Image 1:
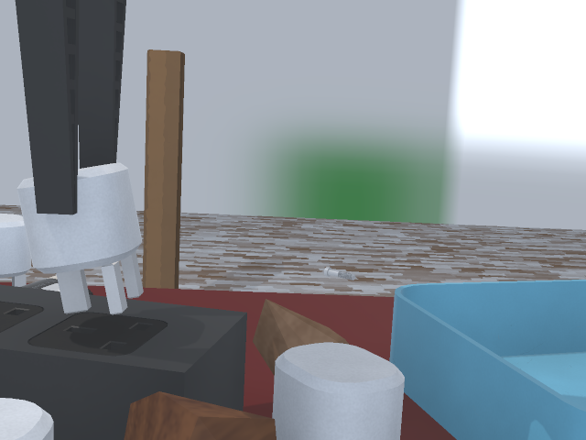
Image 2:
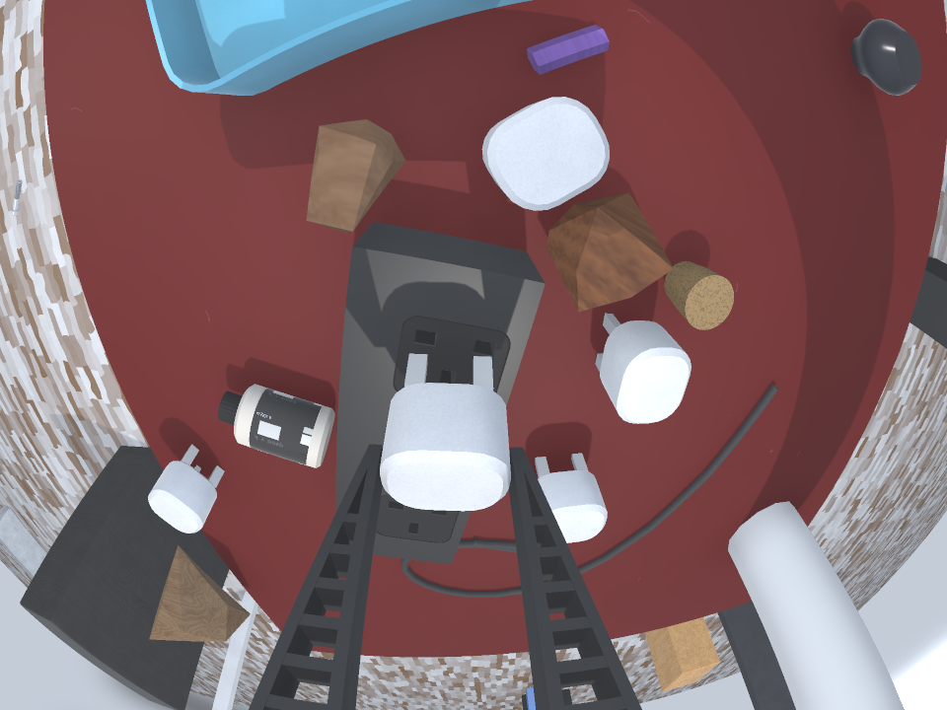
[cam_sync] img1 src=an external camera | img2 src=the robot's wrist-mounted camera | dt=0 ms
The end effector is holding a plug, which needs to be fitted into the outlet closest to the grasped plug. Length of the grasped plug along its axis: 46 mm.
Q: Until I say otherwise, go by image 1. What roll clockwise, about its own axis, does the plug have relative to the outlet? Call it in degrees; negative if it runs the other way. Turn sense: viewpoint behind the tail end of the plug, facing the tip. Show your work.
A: Across its tip, its midline runs from (66, 312) to (133, 302)
Matched to the outlet, that would run from (68, 311) to (131, 304)
So it's rolled about 10° anticlockwise
Answer: -10
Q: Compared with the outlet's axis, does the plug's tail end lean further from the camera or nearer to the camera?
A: Further
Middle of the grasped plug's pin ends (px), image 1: (100, 307)
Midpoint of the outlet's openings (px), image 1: (101, 332)
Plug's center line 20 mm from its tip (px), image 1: (88, 248)
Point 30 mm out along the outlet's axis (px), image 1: (102, 243)
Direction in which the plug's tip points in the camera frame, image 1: [0.16, 0.98, 0.12]
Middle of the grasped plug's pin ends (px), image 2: (449, 378)
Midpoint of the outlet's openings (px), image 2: (450, 365)
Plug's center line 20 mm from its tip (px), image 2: (447, 420)
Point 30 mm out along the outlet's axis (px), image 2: (450, 413)
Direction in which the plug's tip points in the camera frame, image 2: [0.00, -0.67, 0.75]
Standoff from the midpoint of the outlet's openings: 8.3 mm
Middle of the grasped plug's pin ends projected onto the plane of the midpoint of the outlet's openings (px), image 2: (450, 366)
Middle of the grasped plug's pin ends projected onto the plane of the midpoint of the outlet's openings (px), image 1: (99, 332)
